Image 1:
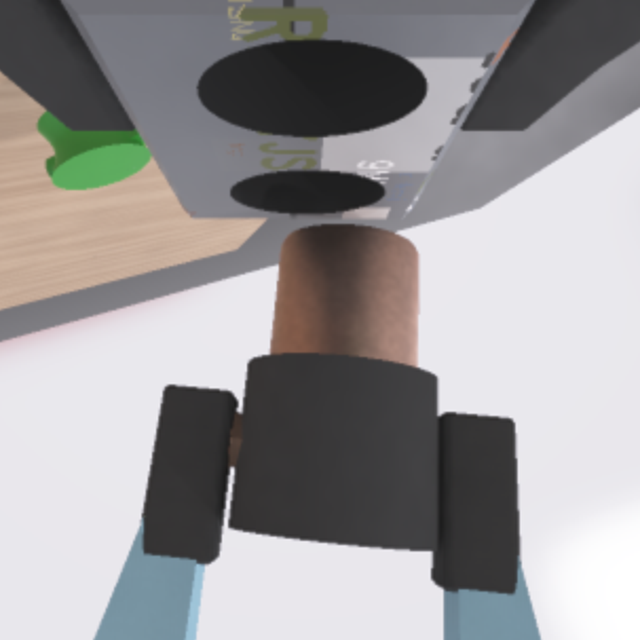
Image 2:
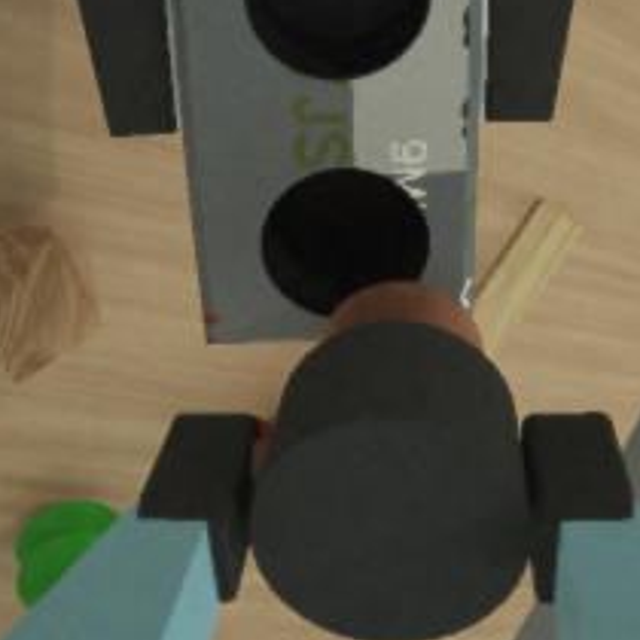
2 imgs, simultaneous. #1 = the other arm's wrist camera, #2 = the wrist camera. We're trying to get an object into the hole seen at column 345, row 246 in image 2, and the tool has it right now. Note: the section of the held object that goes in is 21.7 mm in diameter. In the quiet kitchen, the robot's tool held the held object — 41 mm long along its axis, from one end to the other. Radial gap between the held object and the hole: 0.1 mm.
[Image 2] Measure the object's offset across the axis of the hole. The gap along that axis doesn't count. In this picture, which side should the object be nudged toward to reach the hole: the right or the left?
It should be nudged toward the left.
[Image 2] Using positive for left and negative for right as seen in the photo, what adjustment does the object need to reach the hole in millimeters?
+6.2 mm
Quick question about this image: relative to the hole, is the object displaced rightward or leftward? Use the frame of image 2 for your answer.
It's displaced rightward.
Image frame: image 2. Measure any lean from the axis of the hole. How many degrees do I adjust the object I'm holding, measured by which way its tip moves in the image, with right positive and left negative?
-5.0°
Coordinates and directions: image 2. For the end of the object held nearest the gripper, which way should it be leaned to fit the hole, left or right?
right
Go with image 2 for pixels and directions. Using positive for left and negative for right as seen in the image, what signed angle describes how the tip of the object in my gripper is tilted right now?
-5.0°
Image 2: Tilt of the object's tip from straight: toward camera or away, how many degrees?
Away, 6.9°
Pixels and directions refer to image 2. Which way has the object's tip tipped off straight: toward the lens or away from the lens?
Away from the lens, by 6.9°.
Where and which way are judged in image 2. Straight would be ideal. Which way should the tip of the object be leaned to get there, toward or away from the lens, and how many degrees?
Toward the lens, 6.9°
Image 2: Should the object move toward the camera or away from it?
toward
